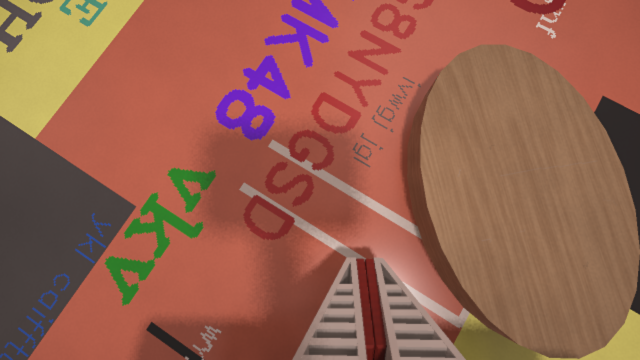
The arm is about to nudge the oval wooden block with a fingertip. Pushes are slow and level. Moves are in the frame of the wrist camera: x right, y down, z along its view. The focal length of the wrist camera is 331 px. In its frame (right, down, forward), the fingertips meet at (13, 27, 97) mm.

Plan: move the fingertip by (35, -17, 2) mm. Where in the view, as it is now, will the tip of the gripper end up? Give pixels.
(478, 211)

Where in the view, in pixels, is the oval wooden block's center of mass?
(509, 191)

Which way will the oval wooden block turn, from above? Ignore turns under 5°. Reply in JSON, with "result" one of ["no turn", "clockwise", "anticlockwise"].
{"result": "no turn"}
